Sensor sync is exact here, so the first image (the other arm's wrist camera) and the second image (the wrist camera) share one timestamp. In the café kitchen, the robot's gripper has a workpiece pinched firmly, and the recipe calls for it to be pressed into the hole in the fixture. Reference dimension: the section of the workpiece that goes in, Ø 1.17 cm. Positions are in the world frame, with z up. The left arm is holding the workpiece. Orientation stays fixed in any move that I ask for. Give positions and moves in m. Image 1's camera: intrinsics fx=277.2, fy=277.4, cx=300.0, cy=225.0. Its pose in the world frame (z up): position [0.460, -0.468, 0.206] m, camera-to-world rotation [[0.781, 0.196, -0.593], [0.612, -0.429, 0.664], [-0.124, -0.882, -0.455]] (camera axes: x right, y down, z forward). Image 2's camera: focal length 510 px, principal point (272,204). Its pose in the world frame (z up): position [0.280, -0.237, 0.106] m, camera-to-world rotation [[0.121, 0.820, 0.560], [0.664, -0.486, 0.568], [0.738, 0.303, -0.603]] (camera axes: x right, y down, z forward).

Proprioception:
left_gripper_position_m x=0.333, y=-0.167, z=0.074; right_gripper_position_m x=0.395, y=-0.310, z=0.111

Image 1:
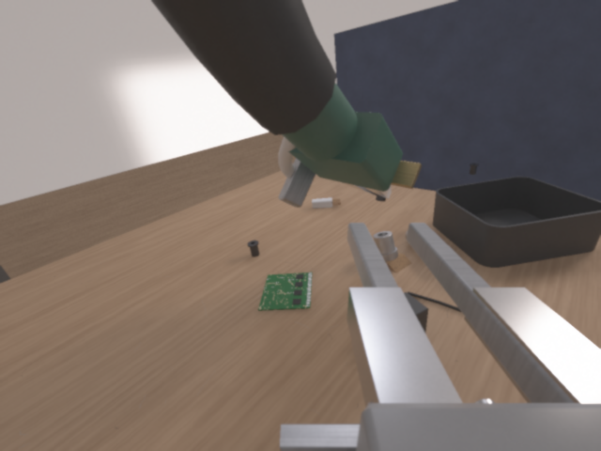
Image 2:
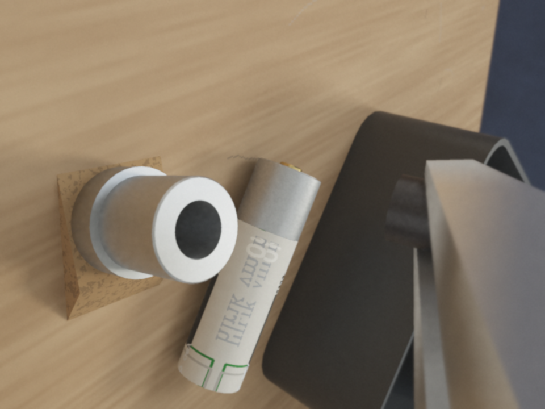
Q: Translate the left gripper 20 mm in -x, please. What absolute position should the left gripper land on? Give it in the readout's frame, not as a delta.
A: x=0.313, y=-0.167, z=0.074
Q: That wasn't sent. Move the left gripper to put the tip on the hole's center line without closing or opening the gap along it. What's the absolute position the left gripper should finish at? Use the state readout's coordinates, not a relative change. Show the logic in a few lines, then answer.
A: Now at x=0.333, y=-0.167, z=0.074
Move by x=0.000, y=-0.013, z=0.001
x: 0.333 + 0.000 = 0.333
y: -0.167 - 0.013 = -0.180
z: 0.074 + 0.001 = 0.075
=> x=0.333, y=-0.180, z=0.075
